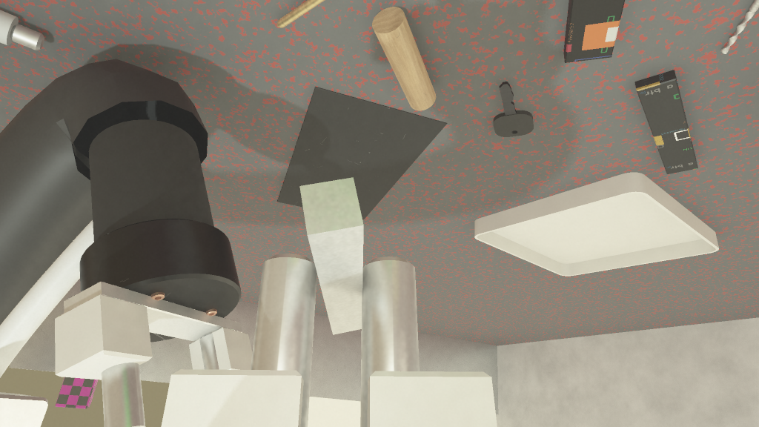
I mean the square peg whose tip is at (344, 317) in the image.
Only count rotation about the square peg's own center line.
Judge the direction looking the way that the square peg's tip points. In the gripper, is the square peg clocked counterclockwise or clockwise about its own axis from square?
counterclockwise
